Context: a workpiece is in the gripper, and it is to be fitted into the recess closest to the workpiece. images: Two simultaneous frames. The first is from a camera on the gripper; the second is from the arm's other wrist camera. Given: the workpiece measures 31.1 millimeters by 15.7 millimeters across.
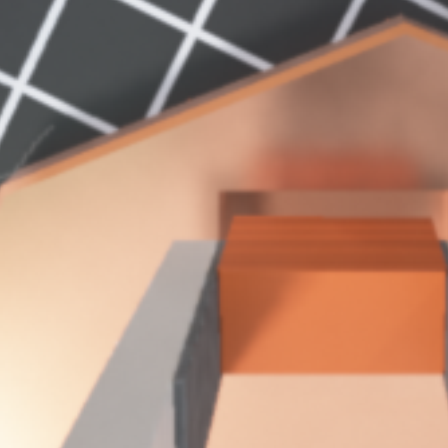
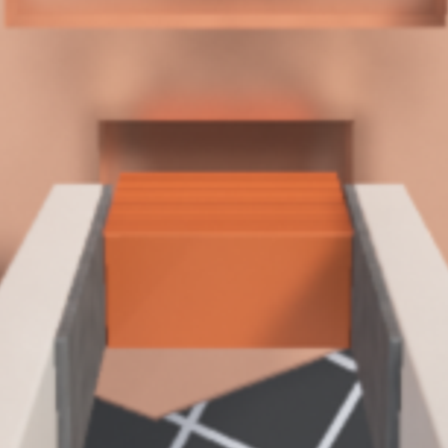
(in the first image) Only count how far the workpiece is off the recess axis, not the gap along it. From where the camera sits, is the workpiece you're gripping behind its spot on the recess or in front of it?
In front
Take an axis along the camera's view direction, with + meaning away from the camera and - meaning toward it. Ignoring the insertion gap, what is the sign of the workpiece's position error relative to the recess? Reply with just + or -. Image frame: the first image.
-
